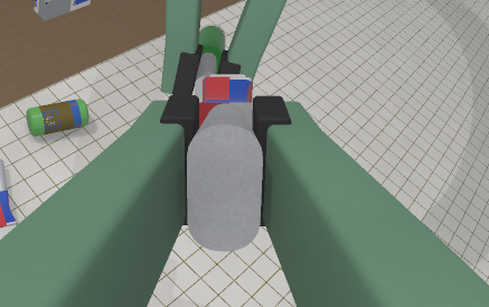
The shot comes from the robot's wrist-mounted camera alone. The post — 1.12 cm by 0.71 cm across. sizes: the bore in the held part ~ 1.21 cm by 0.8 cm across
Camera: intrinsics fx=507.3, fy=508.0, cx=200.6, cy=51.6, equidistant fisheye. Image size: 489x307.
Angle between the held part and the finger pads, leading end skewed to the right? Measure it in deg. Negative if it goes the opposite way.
0.5
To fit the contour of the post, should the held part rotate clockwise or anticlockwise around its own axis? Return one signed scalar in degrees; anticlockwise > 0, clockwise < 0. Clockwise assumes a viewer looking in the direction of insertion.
1.1
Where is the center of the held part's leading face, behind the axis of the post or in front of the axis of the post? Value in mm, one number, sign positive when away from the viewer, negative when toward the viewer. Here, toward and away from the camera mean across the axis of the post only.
-4
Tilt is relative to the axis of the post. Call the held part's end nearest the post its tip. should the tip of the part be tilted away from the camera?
no
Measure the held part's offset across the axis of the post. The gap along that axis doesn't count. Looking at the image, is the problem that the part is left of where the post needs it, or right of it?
It's right of it.
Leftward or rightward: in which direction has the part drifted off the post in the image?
Rightward
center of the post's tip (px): (204, 91)
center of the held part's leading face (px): (227, 98)
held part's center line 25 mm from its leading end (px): (226, 120)
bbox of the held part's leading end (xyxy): [209, 74, 246, 122]
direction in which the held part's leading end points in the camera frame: [0.06, -0.16, 0.99]
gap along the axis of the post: 18 mm
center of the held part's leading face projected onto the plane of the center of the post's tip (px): (227, 82)
